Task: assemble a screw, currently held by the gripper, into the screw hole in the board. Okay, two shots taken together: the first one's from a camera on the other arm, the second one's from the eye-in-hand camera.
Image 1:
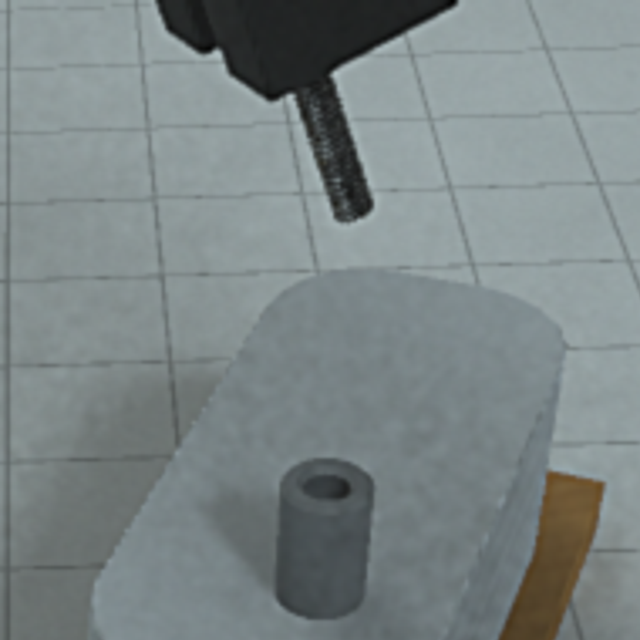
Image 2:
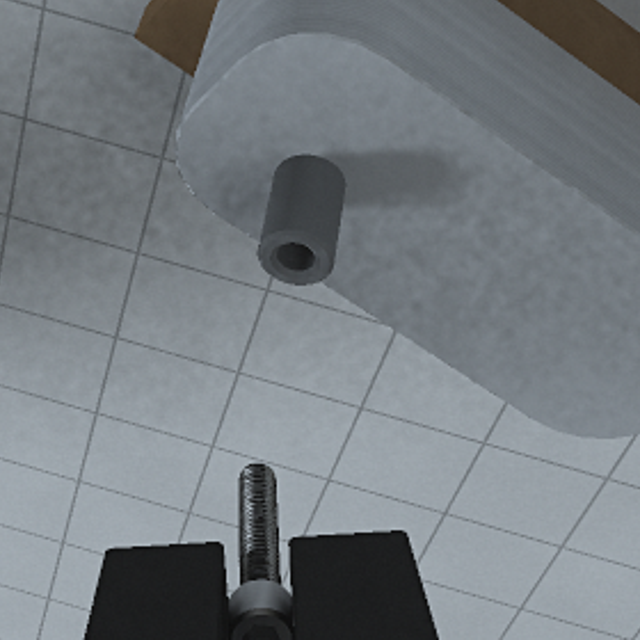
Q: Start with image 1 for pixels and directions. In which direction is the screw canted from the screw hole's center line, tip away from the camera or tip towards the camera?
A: towards
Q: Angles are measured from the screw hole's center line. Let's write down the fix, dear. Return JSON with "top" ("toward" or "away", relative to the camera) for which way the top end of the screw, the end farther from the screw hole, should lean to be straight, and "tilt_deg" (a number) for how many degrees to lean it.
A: {"top": "toward", "tilt_deg": 2}
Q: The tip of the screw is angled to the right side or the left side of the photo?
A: It is angled to the right side.
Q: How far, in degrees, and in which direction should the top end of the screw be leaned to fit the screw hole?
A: 21° to the right
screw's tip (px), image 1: [355, 213]
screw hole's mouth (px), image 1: [327, 482]
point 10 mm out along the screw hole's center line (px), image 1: [336, 372]
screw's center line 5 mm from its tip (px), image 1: [334, 149]
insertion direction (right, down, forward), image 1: [0.04, 0.71, 0.70]
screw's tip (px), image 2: [257, 477]
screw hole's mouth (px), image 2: [295, 261]
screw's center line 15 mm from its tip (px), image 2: [261, 618]
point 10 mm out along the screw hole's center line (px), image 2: [279, 345]
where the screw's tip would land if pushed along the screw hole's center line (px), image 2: [296, 264]
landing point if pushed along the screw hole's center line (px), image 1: [333, 480]
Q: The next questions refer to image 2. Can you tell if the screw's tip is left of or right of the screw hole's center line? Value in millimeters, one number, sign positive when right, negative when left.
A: 0.1
